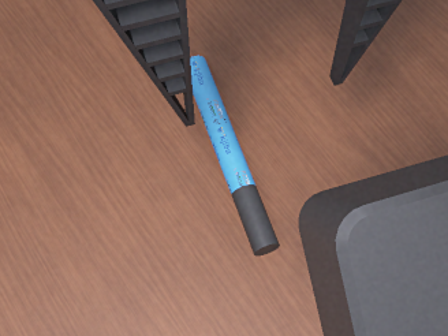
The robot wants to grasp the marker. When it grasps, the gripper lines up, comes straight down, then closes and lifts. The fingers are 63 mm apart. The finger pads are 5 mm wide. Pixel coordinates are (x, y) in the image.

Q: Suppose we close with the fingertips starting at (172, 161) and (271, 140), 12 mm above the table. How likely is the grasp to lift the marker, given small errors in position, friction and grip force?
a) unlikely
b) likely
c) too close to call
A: c
